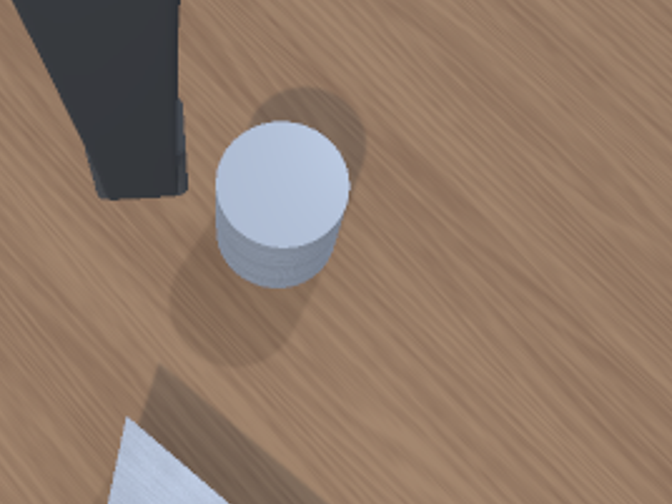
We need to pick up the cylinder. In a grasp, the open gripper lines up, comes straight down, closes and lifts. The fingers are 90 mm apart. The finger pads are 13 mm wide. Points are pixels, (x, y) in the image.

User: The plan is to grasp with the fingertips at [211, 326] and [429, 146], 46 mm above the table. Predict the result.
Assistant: It slips out as the fingers close.
